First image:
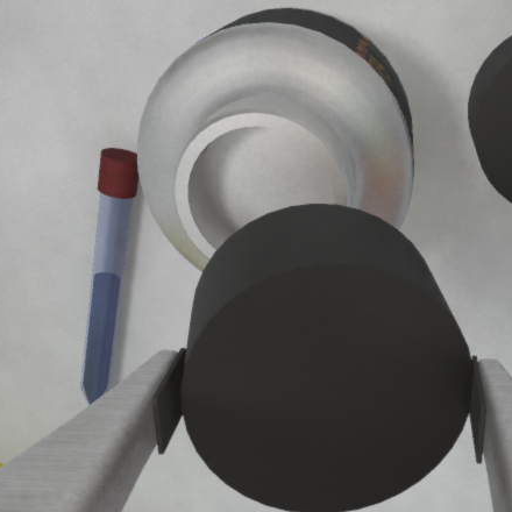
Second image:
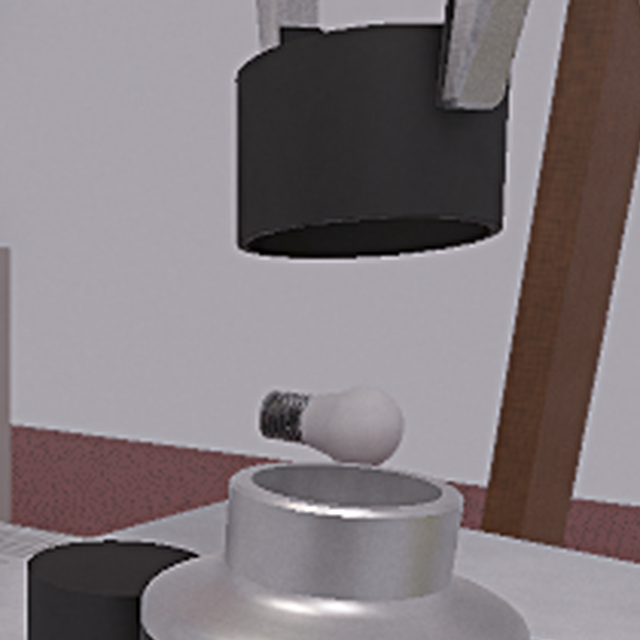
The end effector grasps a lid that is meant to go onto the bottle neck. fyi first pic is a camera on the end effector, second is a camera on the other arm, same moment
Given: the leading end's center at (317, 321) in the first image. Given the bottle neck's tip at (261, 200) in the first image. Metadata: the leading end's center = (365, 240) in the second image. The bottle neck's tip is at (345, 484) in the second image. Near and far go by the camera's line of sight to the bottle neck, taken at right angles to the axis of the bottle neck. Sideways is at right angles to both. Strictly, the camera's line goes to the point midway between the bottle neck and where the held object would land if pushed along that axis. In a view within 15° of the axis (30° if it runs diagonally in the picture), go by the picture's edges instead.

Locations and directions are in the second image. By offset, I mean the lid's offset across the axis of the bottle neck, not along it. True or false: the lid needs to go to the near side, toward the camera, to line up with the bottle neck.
True

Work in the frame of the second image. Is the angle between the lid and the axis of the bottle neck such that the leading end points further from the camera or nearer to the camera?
nearer

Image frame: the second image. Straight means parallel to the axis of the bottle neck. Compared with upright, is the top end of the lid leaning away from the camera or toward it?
away

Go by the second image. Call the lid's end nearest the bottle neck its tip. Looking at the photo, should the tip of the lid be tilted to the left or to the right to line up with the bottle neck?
To the left.

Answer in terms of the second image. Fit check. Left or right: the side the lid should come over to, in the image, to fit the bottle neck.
Right

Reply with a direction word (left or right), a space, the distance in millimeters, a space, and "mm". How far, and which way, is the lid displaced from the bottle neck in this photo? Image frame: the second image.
left 1 mm

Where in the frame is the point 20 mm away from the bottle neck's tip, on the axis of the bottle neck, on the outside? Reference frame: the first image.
(246, 229)

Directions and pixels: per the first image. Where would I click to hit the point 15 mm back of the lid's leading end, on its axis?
(324, 358)

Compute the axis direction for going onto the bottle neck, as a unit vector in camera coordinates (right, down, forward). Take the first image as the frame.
[0.02, -0.47, 0.88]

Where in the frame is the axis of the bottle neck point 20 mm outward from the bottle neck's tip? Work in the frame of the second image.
(358, 372)

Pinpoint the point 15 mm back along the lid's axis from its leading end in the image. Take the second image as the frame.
(367, 153)

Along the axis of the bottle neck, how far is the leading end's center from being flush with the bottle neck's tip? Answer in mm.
42 mm

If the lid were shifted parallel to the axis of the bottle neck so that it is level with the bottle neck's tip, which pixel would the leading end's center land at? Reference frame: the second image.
(340, 462)

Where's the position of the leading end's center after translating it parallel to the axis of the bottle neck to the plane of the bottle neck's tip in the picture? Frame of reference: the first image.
(334, 245)
